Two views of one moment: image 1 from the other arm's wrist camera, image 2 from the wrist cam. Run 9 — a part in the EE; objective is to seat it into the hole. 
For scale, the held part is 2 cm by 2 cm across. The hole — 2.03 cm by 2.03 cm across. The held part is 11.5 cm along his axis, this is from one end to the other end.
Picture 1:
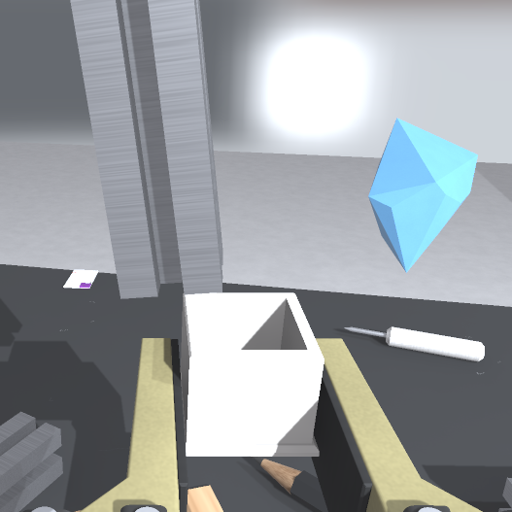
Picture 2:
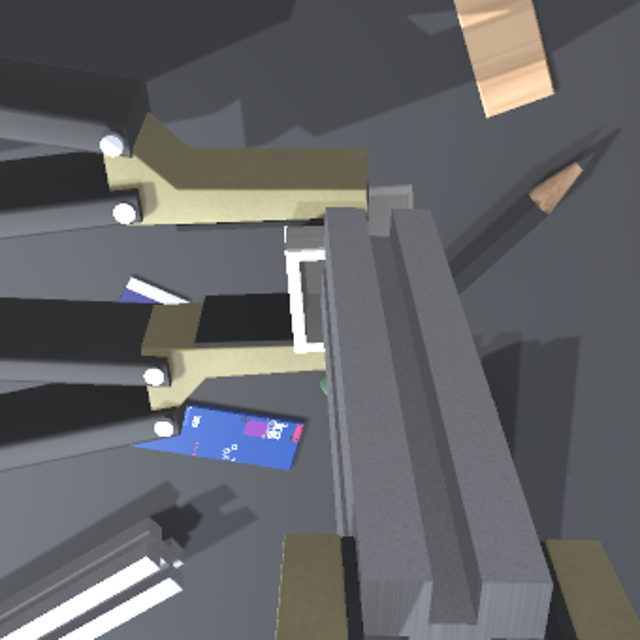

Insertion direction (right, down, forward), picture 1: [-0.01, 0.91, 0.42]
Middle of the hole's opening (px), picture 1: (247, 321)
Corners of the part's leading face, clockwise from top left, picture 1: (134, 258), (223, 251), (222, 292), (120, 299)
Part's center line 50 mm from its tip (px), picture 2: (396, 376)
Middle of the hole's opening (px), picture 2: (351, 300)
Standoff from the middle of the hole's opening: 8.5 mm
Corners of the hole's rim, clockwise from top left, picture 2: (298, 261), (398, 255), (401, 338), (306, 343)
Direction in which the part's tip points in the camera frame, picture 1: [0.13, 0.92, 0.38]
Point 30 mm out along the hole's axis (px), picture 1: (259, 184)
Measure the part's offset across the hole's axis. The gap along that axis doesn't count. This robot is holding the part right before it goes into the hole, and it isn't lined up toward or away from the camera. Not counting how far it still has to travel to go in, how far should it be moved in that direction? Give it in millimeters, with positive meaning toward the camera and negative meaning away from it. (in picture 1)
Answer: +3.4 mm
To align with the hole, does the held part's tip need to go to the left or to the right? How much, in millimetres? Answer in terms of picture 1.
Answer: Right, 15.6 mm
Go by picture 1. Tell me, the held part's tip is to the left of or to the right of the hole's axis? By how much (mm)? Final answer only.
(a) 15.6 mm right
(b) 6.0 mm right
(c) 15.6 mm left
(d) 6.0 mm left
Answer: c
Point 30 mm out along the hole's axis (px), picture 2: (353, 385)
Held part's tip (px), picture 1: (174, 273)
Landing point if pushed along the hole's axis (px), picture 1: (174, 308)
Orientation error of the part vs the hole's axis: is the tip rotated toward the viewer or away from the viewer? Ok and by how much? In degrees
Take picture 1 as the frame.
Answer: Toward, 1.7°
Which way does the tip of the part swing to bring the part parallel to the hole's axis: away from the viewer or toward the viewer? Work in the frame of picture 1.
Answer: Away
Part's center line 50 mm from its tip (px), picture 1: (142, 21)
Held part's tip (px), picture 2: (374, 256)
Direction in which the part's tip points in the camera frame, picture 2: [0.00, -0.47, 0.89]
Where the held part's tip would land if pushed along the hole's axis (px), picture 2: (373, 235)
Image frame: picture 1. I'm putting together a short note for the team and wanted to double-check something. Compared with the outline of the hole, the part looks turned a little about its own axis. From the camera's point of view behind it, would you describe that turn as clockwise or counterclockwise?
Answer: Clockwise
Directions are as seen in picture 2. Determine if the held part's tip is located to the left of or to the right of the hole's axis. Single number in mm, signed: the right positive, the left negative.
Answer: 5.1
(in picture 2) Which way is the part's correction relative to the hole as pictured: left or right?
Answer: Left
